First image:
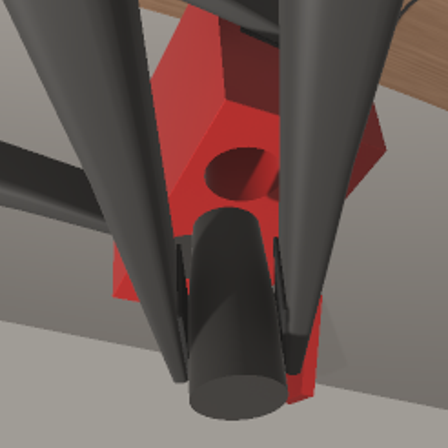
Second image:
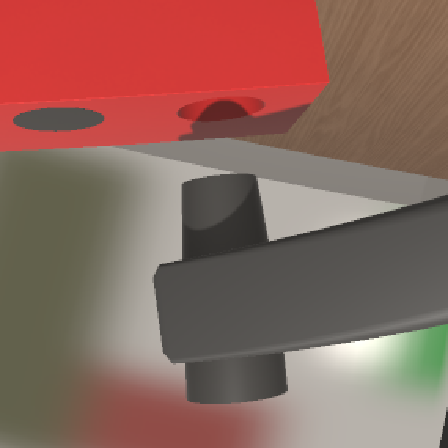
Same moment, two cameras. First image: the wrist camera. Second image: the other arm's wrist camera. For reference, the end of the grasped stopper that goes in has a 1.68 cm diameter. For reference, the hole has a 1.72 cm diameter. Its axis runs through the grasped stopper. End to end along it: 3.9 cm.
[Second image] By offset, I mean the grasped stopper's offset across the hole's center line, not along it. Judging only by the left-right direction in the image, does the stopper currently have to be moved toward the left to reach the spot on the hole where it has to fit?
No

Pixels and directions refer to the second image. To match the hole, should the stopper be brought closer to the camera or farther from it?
Farther

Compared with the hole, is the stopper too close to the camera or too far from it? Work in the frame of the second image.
Too close
